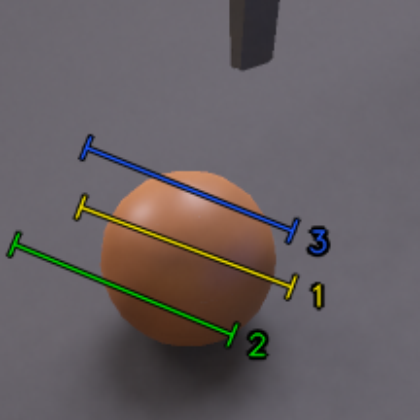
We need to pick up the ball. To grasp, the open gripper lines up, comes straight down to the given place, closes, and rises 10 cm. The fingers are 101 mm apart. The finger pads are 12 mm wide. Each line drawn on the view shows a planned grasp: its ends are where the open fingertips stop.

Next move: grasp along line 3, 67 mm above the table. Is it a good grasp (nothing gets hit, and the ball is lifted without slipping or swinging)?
No.
